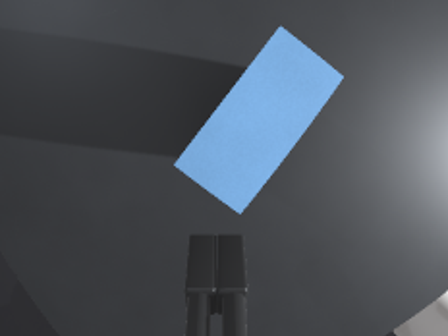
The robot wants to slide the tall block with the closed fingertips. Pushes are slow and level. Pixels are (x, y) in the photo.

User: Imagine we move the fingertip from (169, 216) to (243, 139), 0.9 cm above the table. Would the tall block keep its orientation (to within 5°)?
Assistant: No
